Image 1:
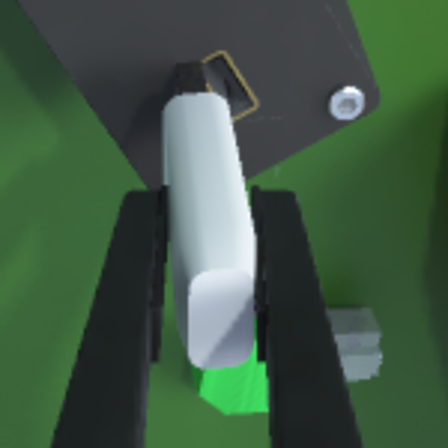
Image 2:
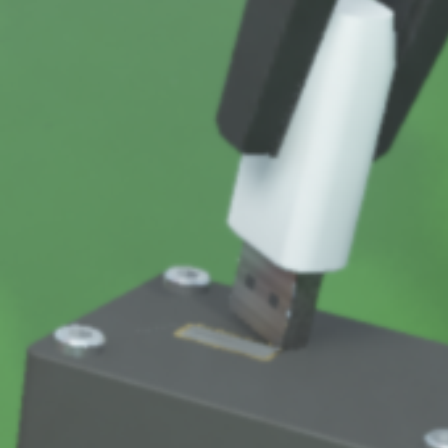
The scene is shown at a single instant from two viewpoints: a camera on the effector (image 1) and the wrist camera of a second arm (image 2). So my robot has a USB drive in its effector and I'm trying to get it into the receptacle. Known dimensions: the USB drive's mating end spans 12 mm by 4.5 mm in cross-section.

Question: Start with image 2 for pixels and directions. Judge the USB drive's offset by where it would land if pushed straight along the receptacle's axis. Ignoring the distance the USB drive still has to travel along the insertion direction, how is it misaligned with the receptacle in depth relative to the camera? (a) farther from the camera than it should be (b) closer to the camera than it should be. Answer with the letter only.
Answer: a
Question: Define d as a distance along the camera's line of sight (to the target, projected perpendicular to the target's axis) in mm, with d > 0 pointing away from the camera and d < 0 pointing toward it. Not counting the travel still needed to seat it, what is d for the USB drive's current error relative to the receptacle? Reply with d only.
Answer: 4.5
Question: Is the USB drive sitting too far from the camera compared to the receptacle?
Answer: Yes
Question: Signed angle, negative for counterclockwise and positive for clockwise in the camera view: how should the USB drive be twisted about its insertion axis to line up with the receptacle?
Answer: -29°
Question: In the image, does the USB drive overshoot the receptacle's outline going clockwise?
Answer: Yes.
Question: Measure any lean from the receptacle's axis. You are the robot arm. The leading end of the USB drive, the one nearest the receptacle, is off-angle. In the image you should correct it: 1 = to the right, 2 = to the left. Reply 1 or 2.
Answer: 1
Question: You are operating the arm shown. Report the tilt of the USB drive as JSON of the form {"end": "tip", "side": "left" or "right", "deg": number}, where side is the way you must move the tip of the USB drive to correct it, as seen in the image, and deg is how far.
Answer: {"end": "tip", "side": "right", "deg": 5}
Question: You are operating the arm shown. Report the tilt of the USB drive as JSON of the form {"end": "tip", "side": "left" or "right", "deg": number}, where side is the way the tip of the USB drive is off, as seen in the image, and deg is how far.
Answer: {"end": "tip", "side": "left", "deg": 5}
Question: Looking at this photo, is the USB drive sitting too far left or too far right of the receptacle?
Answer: It's sitting too far right.
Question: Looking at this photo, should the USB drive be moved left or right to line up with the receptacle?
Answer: It should be moved left.
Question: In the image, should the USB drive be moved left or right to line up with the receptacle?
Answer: Left
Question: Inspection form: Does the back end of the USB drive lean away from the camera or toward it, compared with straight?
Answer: The back end leans 6° toward the camera.
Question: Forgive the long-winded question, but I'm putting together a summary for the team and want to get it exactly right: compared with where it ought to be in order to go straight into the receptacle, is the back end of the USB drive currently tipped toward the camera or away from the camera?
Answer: Toward
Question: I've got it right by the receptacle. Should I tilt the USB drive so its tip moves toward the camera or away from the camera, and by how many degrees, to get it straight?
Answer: Tip toward the camera, 6°
